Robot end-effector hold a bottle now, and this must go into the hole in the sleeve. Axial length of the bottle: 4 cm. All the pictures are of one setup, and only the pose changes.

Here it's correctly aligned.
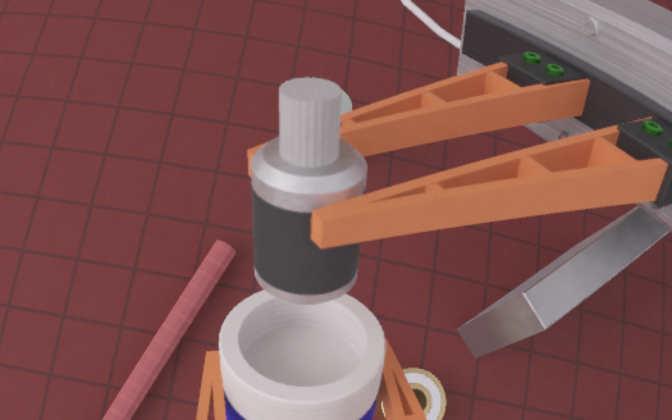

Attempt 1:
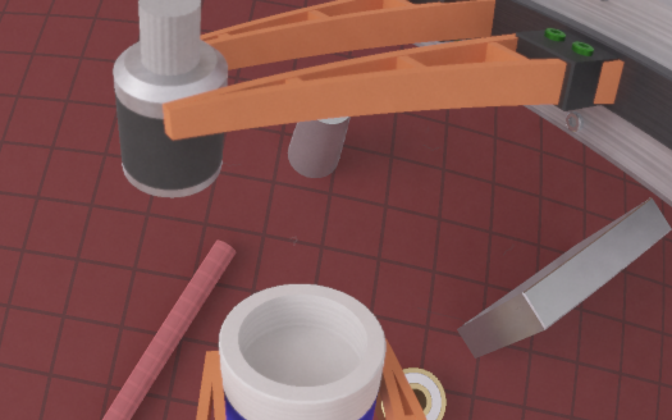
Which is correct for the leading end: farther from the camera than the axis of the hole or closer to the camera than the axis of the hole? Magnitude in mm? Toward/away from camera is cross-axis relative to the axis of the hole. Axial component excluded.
Farther, 19 mm
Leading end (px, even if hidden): (172, 167)

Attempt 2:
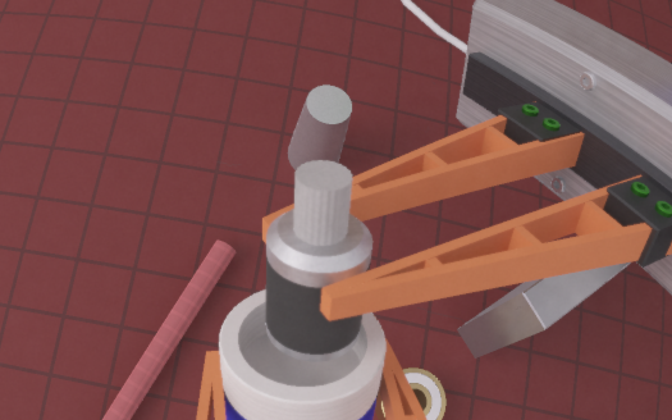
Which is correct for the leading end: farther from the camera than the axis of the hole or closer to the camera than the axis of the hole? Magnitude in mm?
Farther, 1 mm
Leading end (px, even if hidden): (312, 332)

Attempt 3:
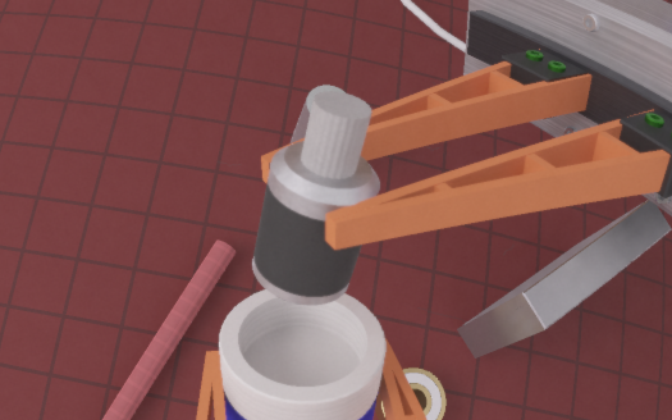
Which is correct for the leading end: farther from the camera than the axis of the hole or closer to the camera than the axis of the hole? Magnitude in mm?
Farther, 4 mm
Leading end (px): (299, 277)

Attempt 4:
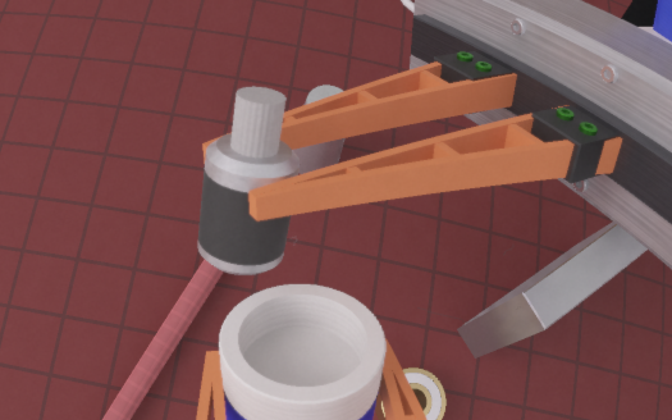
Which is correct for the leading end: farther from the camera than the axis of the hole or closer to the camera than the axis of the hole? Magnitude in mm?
Farther, 22 mm
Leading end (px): (239, 255)

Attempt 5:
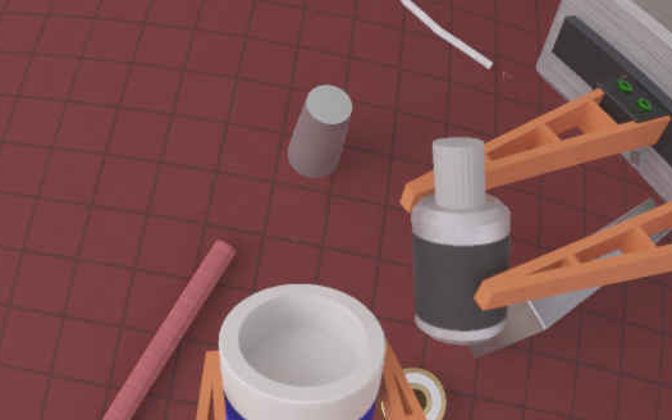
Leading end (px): (461, 327)

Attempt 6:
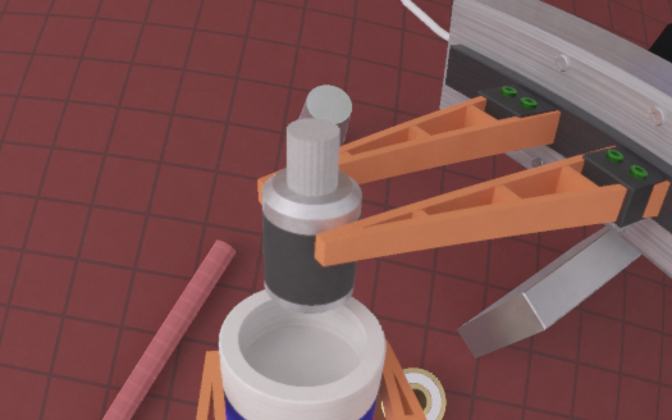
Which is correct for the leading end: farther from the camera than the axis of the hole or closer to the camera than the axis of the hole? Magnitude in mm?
Farther, 12 mm
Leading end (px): (308, 289)

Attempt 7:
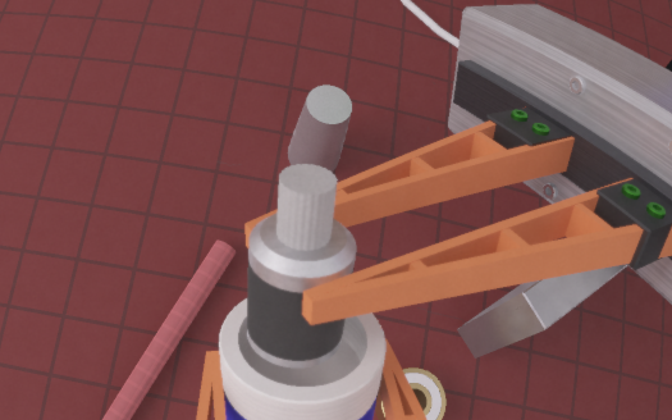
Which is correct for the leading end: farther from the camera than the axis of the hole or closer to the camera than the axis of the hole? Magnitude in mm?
Closer, 1 mm
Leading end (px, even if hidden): (293, 339)
